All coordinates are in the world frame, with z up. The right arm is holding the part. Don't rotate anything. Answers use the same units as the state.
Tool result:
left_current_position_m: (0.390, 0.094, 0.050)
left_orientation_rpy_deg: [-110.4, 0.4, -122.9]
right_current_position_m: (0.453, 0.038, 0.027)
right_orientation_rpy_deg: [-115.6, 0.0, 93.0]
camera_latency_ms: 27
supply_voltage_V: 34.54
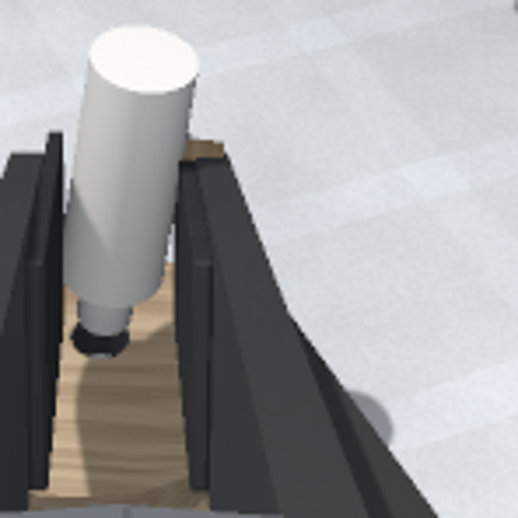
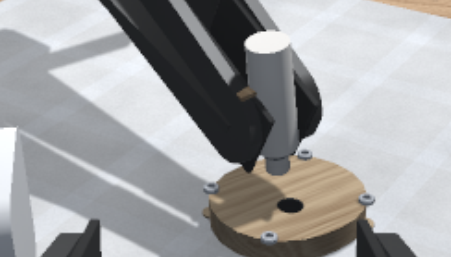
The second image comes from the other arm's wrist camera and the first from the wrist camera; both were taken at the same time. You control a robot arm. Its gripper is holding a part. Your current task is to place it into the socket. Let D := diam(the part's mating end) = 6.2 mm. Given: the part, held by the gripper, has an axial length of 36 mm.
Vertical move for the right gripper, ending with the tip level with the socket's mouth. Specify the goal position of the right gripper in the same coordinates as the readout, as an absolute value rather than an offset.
(0.453, 0.038, 0.018)
